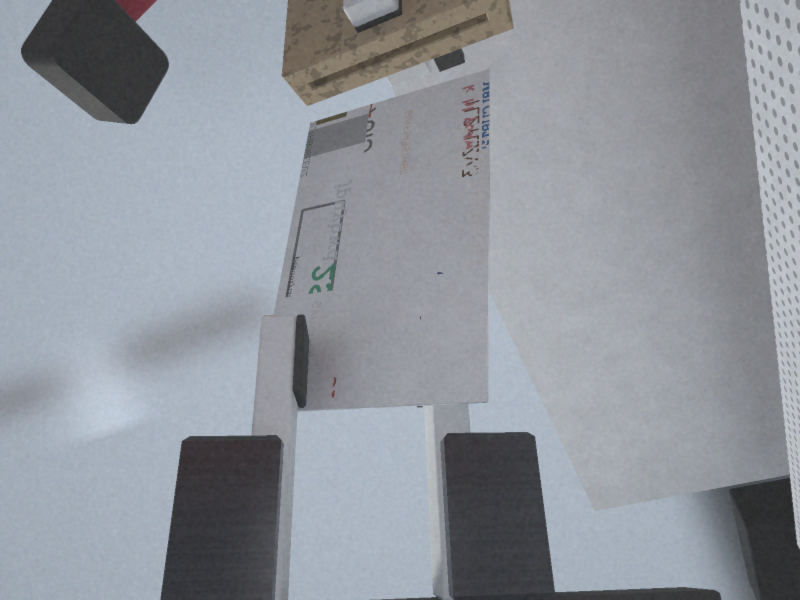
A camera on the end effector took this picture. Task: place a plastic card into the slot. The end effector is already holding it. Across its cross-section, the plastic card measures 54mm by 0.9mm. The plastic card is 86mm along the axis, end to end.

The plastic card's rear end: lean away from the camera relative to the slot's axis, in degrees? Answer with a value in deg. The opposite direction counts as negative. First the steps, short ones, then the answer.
If it were straight, the plastic card would be seen about 45° from end-on
It's seen about 45° from end-on
Its rear end leans 45 - 45 = 0°
=> 0
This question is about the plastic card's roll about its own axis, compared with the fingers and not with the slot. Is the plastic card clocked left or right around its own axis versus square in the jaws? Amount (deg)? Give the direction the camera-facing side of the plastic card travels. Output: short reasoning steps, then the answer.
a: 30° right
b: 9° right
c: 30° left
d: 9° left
Across its tip, its midline runs from [315, 121] to [484, 70]
Square in the fingers, that would run from [300, 86] to [486, 109]
So it's rolled about 30° left
=> c
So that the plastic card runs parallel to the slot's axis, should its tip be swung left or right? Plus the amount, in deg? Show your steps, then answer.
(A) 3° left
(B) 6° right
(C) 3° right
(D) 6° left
Tip at [394, 98]
50 mm back along its center line: [377, 256]
If it were straight, that would be at [399, 259]
The difference has a component of 22.0 px left
At about 4.27 px/mm, that's 22.0 / 4.27 = 5.2 mm
Its rear end leans asin(5.2 / 50) = 6° that way, so its tip points right
=> D
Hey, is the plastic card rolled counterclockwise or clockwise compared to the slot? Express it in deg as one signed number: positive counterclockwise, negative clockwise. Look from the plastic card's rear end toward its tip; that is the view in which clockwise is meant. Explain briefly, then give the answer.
Across its tip, its midline runs from [315, 121] to [484, 70]
Matched to the slot, that would run from [314, 121] to [485, 71]
So it's rolled about 1° counterclockwise
=> 1
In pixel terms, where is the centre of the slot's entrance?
[393, 54]
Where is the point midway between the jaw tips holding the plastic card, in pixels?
[362, 326]
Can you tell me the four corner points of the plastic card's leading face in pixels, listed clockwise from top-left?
[314, 120], [484, 69], [485, 72], [316, 122]
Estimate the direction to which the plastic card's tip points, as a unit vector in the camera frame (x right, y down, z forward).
[0.07, -0.90, 0.43]
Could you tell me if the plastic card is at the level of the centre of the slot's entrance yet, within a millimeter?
No
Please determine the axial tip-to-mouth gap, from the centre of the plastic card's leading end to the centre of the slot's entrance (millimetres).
16.5 mm
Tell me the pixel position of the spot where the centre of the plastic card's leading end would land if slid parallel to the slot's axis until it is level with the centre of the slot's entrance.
[392, 54]
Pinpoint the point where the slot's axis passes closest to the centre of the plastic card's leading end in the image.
[394, 98]
